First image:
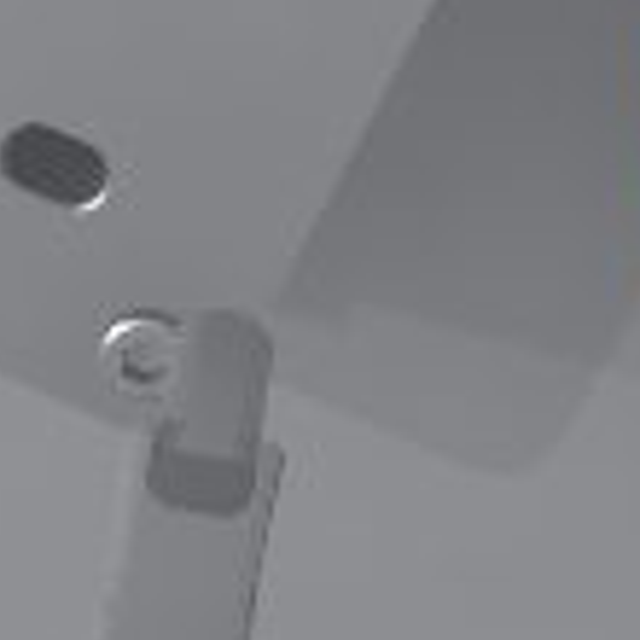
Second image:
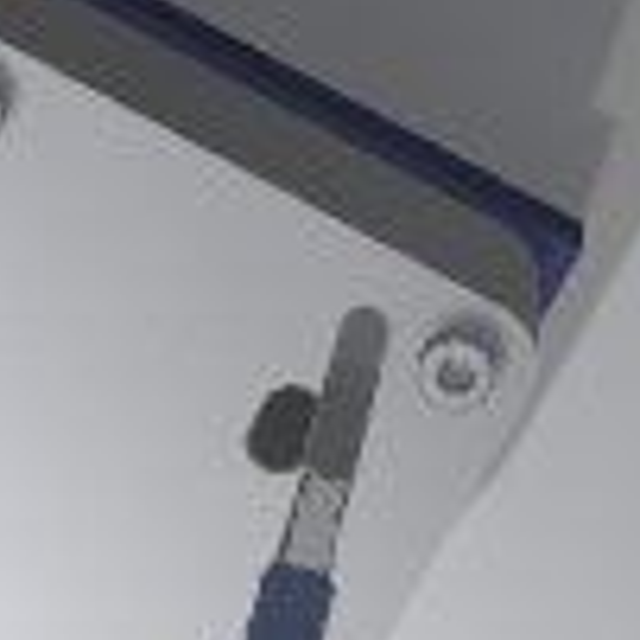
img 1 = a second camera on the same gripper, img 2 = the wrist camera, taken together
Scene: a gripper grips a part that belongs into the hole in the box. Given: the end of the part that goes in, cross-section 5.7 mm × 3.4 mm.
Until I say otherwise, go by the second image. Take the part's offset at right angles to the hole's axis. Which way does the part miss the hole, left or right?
right
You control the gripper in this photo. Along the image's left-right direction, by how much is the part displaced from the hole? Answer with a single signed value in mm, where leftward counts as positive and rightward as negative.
-4 mm
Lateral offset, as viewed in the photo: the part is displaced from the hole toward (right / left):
Right
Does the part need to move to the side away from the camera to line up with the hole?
Yes
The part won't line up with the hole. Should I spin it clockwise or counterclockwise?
Spin it 16° clockwise.
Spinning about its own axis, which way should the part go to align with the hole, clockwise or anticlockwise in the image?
It should go clockwise.
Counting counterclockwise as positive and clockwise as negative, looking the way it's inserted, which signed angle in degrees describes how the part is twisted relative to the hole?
16°
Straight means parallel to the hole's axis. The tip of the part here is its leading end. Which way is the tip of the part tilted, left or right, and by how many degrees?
Right, 3 degrees
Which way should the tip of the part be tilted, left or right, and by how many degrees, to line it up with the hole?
Left, 3 degrees
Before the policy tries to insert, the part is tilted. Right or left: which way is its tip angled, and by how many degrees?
Right, 3 degrees
